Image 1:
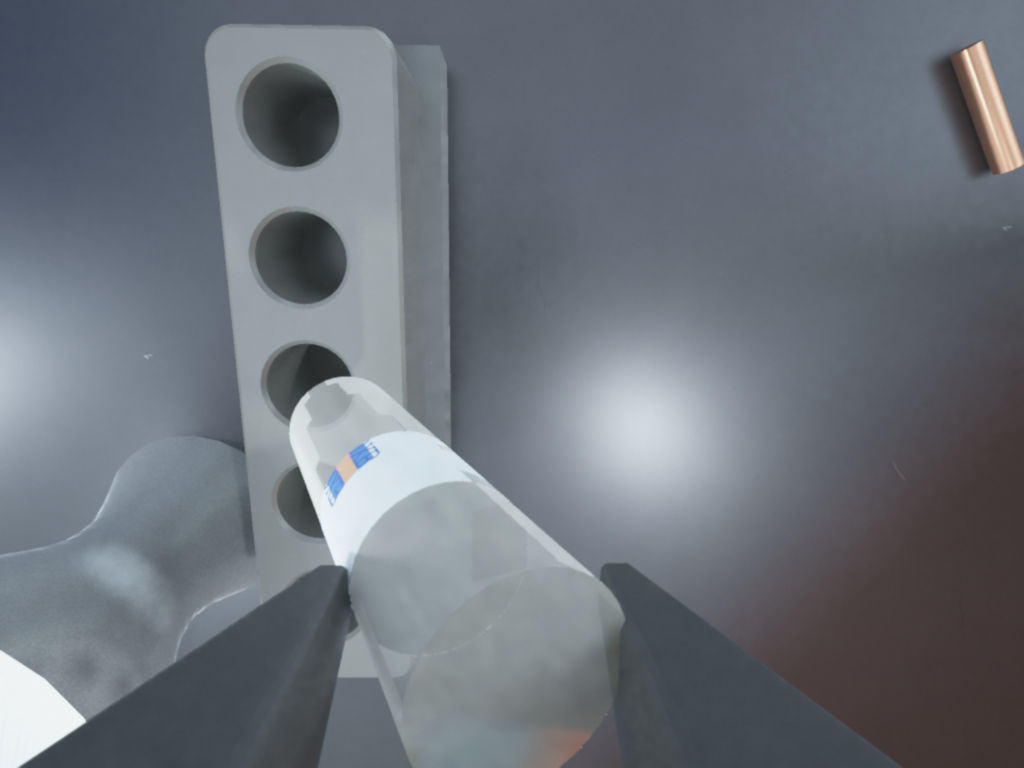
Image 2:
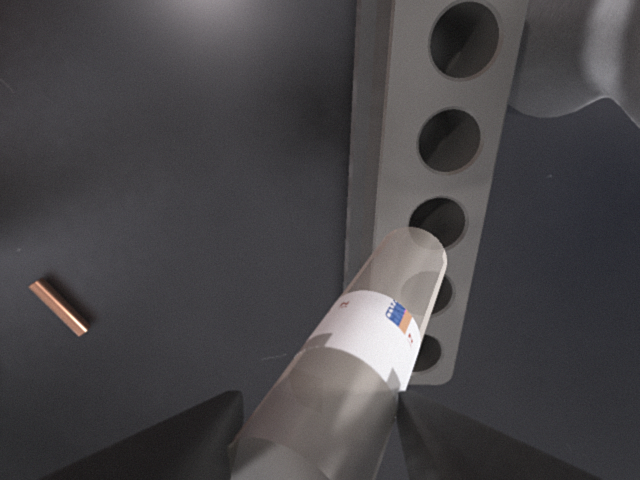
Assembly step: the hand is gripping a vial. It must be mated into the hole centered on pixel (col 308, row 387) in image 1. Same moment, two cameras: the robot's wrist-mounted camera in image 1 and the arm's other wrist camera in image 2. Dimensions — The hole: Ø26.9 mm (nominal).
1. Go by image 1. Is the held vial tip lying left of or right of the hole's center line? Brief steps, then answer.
Leading end at (344, 427), hole at (308, 387)
Gap along the axis ≈ 35.9 mm
Pushed straight in, it lands at (374, 389)
Its miss has a component of 65.6 px right
Scale that way ≈ 3.25 px/mm
Offset = 65.6 / 3.25 = 20.2 mm
So: Right
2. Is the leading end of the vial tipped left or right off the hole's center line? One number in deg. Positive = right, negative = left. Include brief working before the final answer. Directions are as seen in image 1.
Leading end at (344, 427)
50 mm back along its center line: (399, 504)
If it were straight, that would be at (268, 524)
The difference has a component of 123.4 px right
At about 5.83 px/mm, that's 123.4 / 5.83 = 21.2 mm
Its tail end leans asin(21.2 / 50) = 25° that way, so its leading end points left
So: -25
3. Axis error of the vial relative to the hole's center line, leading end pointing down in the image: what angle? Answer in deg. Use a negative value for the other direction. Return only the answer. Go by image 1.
+1
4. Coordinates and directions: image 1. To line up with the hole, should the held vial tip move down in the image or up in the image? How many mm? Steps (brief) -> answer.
Leading end at (344, 427), hole at (308, 387)
Gap along the axis ≈ 35.9 mm
Pushed straight in, it lands at (374, 389)
Its miss has a component of 2.5 px down in the image
Scale that way ≈ 3.14 px/mm
Offset = 2.5 / 3.14 = 0.8 mm
So: Up, 0.8 mm
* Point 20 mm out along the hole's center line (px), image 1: (285, 406)
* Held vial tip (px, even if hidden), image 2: (411, 257)
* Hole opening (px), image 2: (437, 225)
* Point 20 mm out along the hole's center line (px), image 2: (450, 242)
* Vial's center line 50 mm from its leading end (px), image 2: (371, 333)
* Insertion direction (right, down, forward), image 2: [0.00, -0.40, 0.91]
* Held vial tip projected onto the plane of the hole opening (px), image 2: (395, 223)
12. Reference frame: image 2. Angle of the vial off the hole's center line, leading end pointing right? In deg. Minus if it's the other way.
+25
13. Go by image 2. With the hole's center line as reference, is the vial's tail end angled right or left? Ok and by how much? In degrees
Left, 25 degrees
